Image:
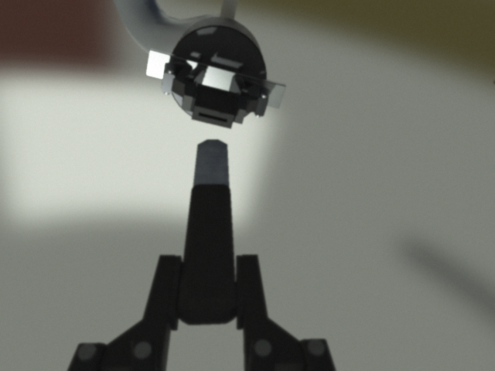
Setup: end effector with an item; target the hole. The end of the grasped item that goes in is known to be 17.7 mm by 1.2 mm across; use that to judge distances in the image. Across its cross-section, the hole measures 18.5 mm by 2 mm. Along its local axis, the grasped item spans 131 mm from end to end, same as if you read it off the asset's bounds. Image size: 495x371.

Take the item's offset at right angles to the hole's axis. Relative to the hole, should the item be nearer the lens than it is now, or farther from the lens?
Nearer

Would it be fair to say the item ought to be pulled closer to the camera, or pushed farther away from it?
pulled

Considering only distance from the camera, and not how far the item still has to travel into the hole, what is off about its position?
It is too far from the camera

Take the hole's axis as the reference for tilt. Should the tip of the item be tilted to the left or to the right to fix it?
The tip should be tilted to the right.

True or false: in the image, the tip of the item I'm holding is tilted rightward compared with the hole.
False

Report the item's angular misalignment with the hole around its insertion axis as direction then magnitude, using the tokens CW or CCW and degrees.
CCW 14.0

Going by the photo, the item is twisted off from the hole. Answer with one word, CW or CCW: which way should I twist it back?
CW

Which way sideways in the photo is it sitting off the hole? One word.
right
